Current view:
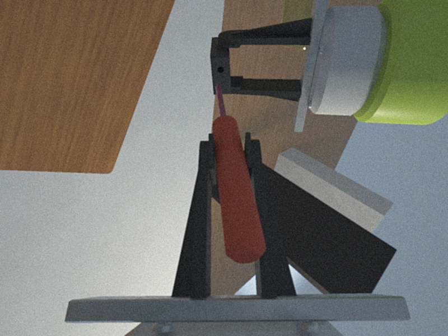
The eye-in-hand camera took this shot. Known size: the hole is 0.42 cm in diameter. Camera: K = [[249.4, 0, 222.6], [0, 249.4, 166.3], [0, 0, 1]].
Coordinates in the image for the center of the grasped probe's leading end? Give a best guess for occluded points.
(217, 83)

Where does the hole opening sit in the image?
(220, 69)

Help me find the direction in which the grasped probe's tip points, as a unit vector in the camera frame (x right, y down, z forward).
[-0.09, -0.70, 0.71]

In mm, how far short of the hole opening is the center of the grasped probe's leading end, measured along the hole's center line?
19 mm

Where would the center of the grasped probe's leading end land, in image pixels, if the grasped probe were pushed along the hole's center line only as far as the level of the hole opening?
(218, 69)

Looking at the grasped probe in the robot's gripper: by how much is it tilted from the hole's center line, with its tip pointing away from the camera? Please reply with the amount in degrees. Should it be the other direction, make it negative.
0

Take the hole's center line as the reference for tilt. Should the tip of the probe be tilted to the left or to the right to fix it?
The tip should be tilted to the right.

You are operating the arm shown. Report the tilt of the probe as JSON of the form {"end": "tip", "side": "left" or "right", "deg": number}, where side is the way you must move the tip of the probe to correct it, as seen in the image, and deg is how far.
{"end": "tip", "side": "right", "deg": 6}
